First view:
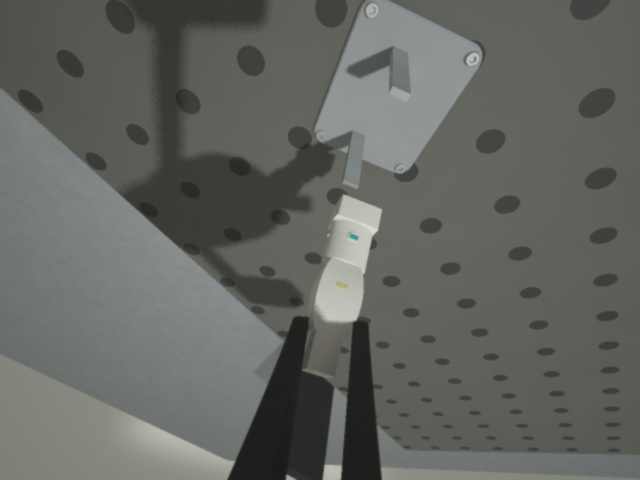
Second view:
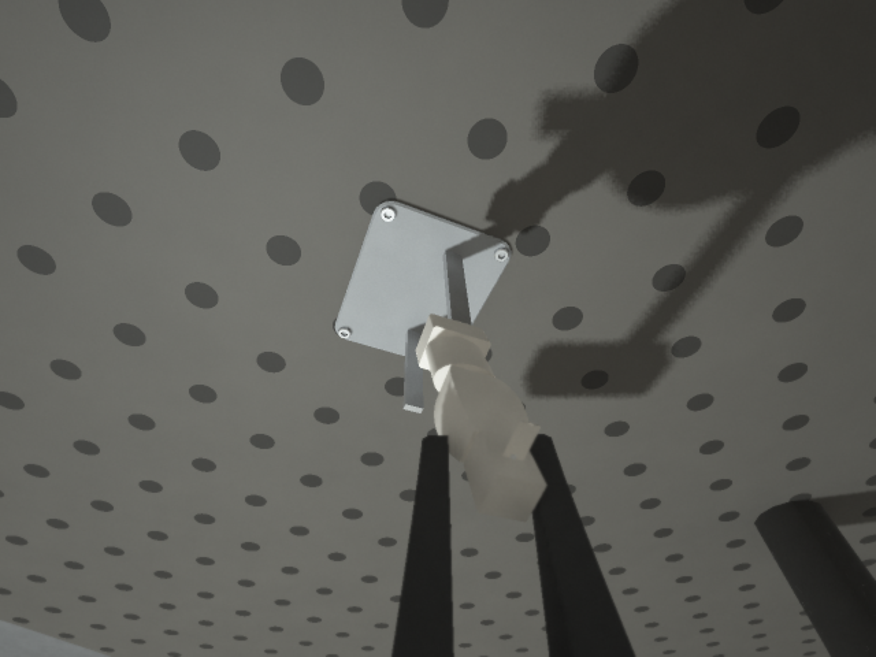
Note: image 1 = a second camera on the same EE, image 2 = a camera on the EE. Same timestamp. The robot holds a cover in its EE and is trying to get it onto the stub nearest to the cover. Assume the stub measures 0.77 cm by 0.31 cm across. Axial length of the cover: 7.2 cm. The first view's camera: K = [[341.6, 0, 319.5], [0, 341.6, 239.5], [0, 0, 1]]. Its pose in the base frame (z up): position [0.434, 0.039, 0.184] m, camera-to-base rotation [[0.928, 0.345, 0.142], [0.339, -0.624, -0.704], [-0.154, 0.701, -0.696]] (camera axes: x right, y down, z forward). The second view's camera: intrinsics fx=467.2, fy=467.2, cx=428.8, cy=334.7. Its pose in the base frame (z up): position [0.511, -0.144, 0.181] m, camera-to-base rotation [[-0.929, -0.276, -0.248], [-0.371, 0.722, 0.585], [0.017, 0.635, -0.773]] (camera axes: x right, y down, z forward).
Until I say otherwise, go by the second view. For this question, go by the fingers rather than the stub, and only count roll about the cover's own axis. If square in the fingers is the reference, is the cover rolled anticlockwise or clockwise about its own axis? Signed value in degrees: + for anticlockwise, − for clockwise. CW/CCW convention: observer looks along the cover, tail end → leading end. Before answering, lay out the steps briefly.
Across its leading end, its midline runs from (422, 332) to (475, 348)
Square in the fingers, that would run from (420, 342) to (477, 338)
So it's rolled about 22° clockwise
=> -22
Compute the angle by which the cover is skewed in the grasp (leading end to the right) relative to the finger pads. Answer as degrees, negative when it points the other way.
-8
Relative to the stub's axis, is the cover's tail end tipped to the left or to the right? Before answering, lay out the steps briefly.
Leading end at (449, 340)
50 mm back along its center line: (484, 429)
If it were straight, that would be at (459, 472)
The difference has a component of 28.7 px to the right
At about 4.23 px/mm, that's 28.7 / 4.23 = 6.8 mm
Its tail end leans asin(6.8 / 50) = 8° that way, so its leading end points to the left
=> Right
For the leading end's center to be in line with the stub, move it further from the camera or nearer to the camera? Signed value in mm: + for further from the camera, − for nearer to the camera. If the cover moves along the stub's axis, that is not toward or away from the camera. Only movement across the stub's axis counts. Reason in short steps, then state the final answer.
The second view: leading end at (449, 340), stub at (459, 325)
The first view: leading end at (356, 209), stub at (349, 185)
Let g be the gap along the axis, d the offset away from the second view's camera, and s the offset to the right in the second view
s ≈ -4.0 mm
In the second view it looks 4.5 mm out along the axis: 0.62 g + 0.78 d + 0.02 s = 4.5
In the first view it looks 10.0 mm out along the axis: 0.59 g - 0.79 d + 0.16 s = 10.0
Solving: g = 12.5 mm, d = -4.1 mm
=> +4.1
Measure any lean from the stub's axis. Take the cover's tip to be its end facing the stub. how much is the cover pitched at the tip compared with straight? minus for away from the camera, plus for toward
-15°
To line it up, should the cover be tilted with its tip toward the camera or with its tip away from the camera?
Tilt it 15° with its tip toward the camera.
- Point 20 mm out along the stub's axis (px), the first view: (345, 212)
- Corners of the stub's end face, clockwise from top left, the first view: (343, 180), (358, 186), (356, 191), (341, 185)
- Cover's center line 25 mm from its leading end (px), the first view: (345, 257)
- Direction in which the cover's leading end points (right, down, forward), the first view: [0.25, -0.85, 0.46]
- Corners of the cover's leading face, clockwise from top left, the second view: (429, 312), (483, 329), (467, 366), (414, 351)
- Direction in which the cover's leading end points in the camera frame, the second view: [-0.12, -0.40, 0.91]
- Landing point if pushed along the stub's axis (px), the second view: (447, 317)
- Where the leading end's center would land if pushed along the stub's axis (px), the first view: (359, 192)
